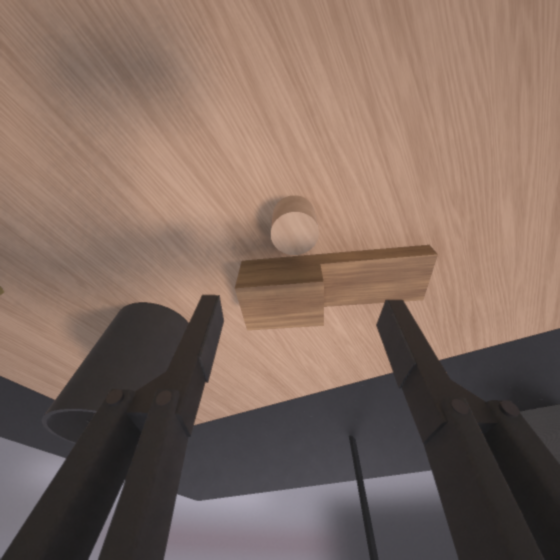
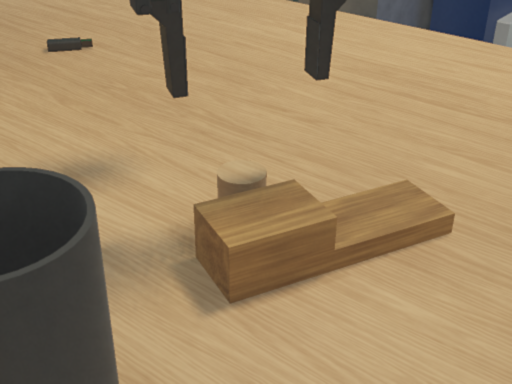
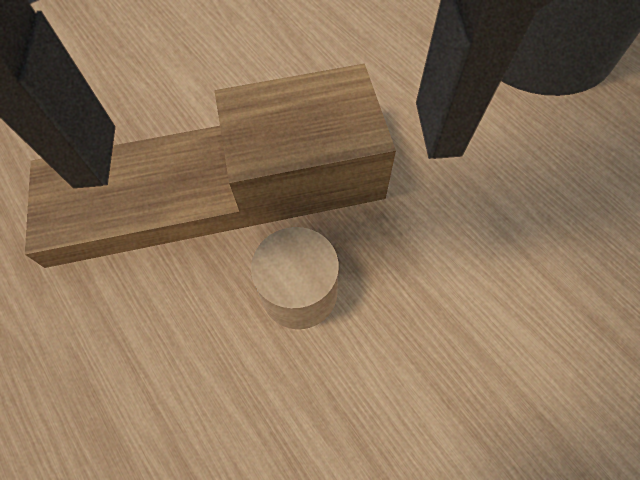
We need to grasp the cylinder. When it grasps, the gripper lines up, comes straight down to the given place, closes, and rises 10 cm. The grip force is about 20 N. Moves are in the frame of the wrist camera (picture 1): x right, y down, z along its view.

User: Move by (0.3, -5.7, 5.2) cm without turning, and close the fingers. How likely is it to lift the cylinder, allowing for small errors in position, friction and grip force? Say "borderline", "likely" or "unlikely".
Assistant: likely

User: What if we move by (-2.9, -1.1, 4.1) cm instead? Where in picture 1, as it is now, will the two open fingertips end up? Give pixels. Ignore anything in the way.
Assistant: (192, 284) and (310, 287)

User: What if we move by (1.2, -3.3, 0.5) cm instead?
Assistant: (248, 241) and (400, 245)

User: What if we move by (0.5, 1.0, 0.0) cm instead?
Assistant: (232, 329) and (390, 334)

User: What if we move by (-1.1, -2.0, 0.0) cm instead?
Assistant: (198, 266) and (356, 270)
